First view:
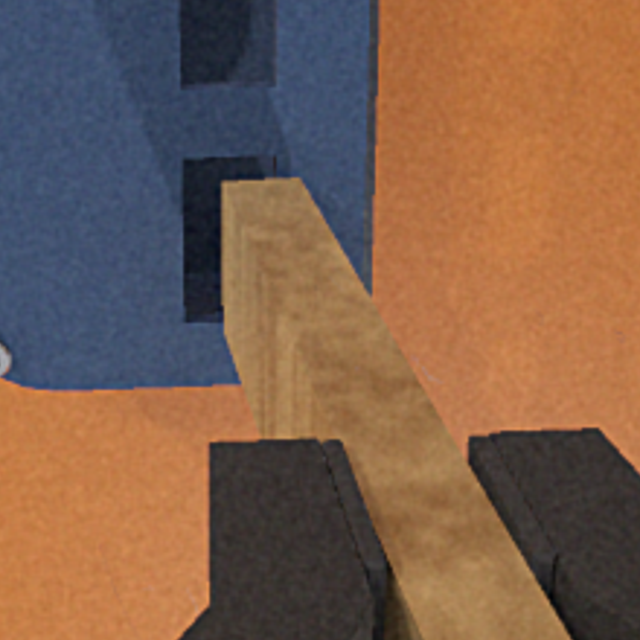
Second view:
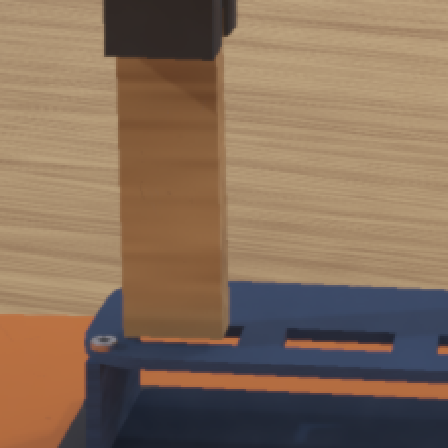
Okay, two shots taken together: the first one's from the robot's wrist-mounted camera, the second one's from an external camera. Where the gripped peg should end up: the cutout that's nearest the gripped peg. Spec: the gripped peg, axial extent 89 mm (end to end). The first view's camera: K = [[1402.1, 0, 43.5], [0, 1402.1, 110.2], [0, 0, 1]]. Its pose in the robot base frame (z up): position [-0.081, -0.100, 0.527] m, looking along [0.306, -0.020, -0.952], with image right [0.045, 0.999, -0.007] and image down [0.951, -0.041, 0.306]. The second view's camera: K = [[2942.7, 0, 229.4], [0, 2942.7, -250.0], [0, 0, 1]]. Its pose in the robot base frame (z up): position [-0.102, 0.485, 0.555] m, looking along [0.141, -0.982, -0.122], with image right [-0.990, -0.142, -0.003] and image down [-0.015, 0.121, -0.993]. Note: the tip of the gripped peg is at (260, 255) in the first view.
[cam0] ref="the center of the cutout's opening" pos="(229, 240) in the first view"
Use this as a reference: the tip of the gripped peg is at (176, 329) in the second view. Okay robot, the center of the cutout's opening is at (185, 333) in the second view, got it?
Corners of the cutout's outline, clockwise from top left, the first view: (181, 158), (277, 154), (276, 320), (184, 323)
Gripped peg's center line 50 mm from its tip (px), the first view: (365, 487)
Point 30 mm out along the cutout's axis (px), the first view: (264, 355)
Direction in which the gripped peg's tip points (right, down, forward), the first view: [-0.04, -0.32, 0.95]
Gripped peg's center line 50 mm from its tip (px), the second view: (170, 87)
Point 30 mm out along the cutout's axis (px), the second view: (185, 187)
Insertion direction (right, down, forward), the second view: [0.00, 0.99, 0.12]
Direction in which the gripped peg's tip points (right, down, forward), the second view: [0.02, 0.99, 0.16]
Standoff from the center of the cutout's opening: 2 mm
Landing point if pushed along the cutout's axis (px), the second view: (176, 338)
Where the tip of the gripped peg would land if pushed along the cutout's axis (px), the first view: (258, 249)

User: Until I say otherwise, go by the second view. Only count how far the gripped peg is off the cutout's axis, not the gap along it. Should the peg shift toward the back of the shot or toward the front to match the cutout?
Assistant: Toward the back

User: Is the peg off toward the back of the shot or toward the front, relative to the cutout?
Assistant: Toward the front

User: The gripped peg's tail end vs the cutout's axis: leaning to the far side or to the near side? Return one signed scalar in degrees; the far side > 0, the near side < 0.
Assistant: -2.4

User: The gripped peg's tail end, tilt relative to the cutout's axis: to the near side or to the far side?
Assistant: Near side

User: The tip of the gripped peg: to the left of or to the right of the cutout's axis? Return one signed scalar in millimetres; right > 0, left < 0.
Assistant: -2

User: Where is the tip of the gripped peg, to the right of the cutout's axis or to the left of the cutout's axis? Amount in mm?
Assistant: Left, 2 mm
